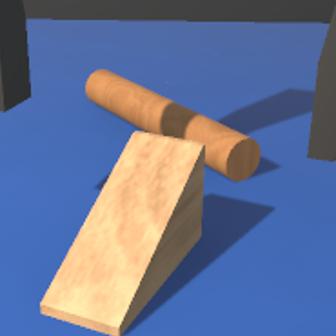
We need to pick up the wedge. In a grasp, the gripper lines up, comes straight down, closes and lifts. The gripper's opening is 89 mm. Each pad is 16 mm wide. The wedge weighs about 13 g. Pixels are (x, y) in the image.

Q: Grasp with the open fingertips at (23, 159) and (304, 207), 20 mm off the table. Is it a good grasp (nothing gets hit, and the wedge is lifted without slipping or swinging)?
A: Yes
